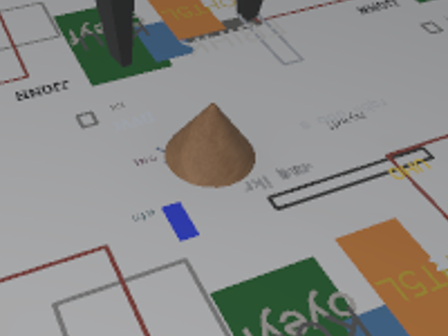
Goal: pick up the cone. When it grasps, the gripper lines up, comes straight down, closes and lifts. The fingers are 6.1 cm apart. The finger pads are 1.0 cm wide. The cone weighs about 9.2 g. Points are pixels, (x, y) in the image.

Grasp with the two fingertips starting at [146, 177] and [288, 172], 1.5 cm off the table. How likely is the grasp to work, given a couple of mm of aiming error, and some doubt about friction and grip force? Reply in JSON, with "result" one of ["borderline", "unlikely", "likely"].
{"result": "unlikely"}
